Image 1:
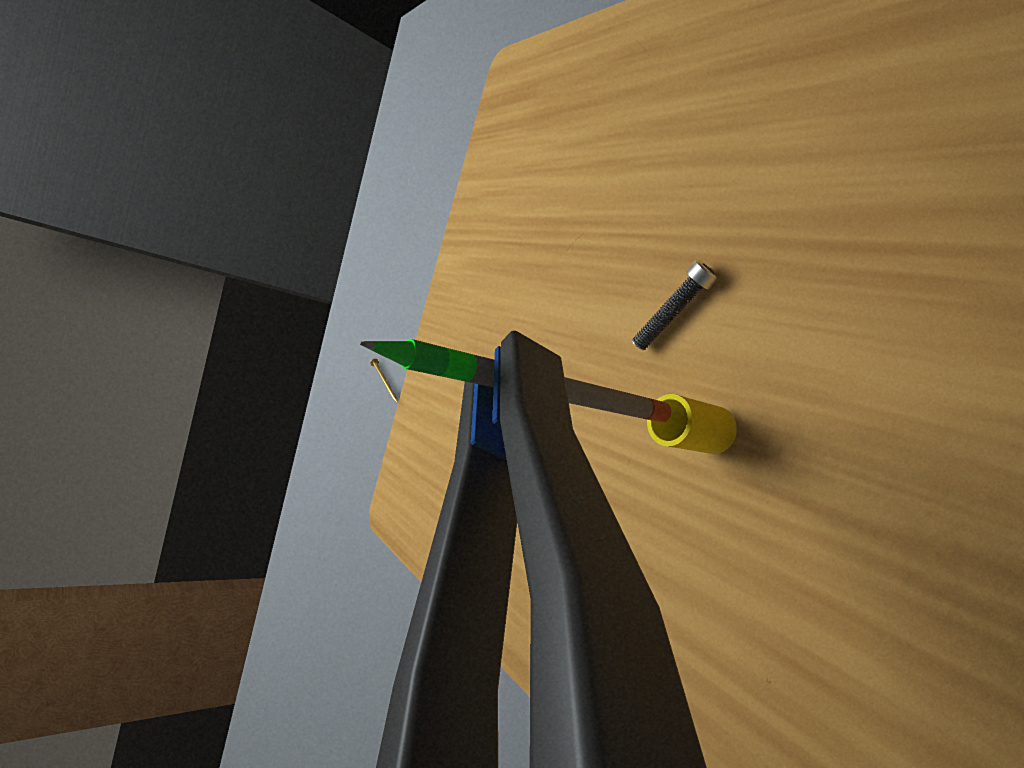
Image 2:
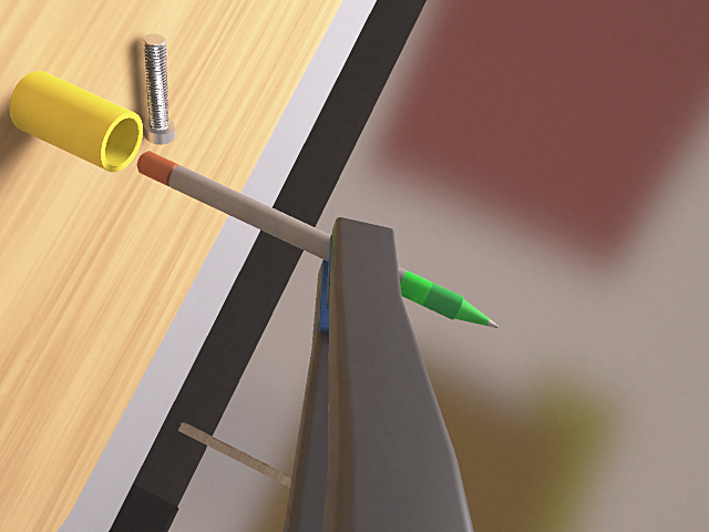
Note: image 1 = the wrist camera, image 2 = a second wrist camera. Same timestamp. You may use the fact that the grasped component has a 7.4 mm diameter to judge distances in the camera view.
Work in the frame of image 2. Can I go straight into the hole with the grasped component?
Yes. It's lined up and straight, so guide it straight in.
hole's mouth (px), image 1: (668, 419)
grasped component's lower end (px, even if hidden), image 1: (664, 412)
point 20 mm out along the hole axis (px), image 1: (634, 412)
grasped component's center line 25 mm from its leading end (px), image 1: (619, 402)
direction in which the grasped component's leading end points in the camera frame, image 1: [0.76, 0.17, 0.63]
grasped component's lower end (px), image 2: (142, 160)
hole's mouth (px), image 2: (122, 142)
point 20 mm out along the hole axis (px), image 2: (181, 169)
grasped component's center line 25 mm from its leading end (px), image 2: (215, 194)
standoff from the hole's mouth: 7 mm
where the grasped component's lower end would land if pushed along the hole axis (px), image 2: (122, 151)
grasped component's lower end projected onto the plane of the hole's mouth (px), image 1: (675, 415)
